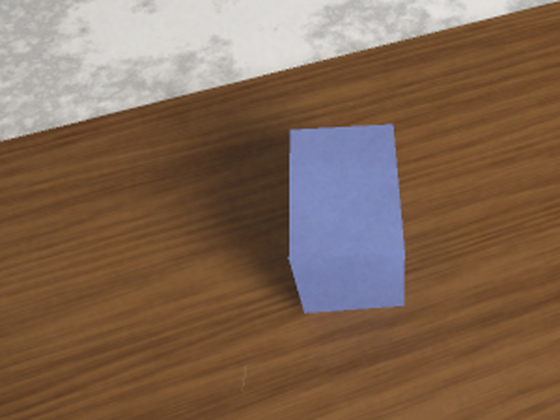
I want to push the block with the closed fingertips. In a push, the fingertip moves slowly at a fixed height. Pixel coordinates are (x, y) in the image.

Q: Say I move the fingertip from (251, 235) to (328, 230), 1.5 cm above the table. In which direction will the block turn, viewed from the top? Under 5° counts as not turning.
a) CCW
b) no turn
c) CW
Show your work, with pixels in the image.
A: In the image, it goes mostly right.
The center of mass is at (348, 219). Projected to the push's height, it's at (349, 228).
The push's line passes through the center of mass.
Pushing right, through the center of mass, slides it with almost no turn.
Answer: b
